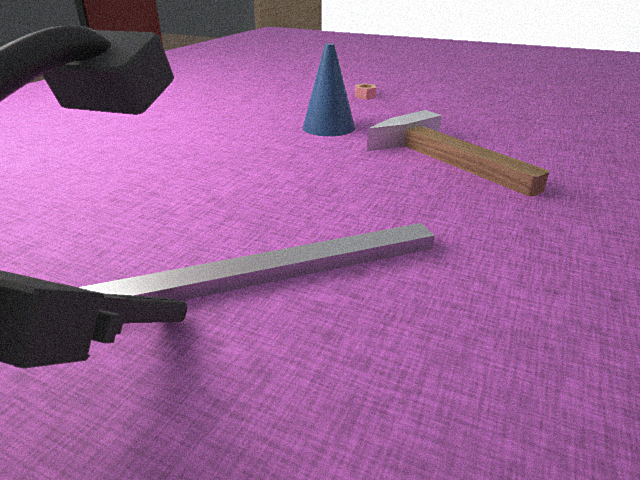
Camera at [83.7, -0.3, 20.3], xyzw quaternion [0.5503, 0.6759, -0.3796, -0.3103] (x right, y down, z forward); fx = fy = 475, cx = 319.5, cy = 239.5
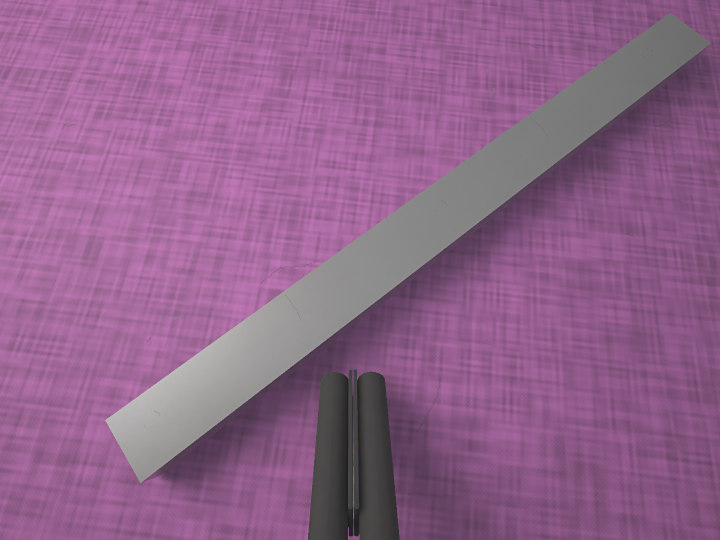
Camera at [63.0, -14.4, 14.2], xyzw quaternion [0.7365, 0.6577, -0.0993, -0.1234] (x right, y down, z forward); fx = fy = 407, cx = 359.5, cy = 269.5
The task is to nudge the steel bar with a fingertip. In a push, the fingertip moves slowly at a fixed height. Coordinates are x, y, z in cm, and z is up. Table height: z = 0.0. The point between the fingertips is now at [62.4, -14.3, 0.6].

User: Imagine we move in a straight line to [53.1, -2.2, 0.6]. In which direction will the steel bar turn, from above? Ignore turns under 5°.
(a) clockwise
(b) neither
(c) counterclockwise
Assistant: b
